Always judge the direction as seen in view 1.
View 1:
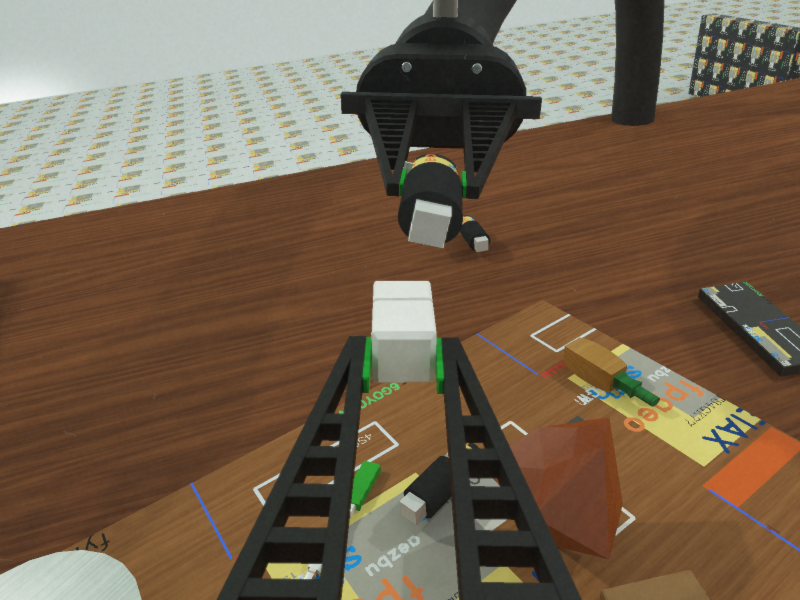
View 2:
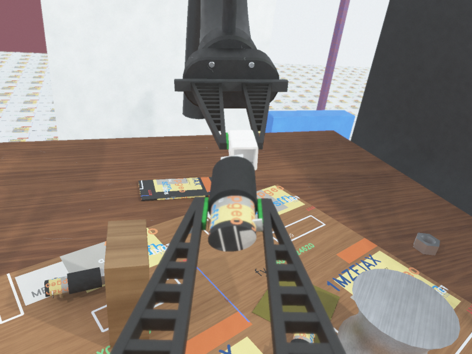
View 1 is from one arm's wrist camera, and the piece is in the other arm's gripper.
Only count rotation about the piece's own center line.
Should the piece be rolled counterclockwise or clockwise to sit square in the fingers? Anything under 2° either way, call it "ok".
Counterclockwise
